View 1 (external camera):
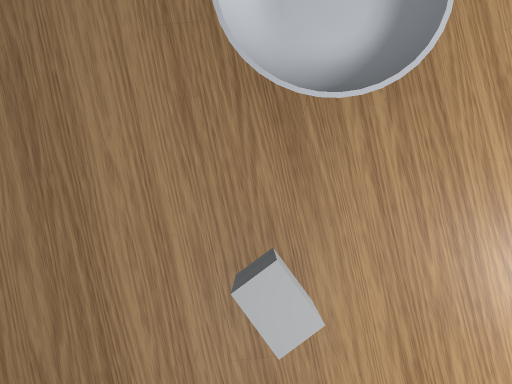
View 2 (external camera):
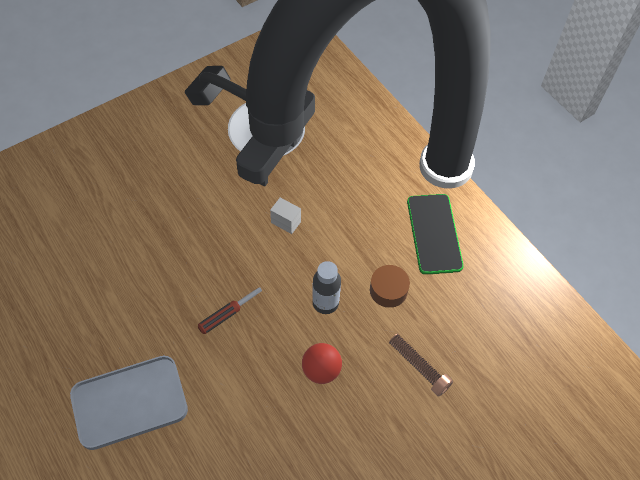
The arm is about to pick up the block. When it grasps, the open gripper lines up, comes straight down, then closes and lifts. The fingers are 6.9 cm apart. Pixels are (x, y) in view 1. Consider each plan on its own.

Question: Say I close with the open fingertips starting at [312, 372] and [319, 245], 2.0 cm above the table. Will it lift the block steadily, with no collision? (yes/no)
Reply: no

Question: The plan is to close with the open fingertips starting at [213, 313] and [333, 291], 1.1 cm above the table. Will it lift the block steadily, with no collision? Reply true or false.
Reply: true

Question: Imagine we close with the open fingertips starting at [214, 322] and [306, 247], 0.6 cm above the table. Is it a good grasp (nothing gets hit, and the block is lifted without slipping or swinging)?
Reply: Yes.

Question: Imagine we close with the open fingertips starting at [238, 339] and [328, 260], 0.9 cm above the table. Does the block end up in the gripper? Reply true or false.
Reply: true

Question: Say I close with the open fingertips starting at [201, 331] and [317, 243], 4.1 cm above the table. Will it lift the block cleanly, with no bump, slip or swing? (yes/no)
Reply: no

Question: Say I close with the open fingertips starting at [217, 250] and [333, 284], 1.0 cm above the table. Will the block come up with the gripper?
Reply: No.

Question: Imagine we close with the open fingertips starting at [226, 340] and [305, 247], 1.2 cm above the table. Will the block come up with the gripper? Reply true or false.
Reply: true

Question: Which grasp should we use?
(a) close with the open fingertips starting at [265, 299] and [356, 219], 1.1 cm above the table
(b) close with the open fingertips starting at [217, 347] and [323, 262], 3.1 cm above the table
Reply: (b)

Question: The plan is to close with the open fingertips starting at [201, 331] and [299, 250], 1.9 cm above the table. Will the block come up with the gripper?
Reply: Yes.
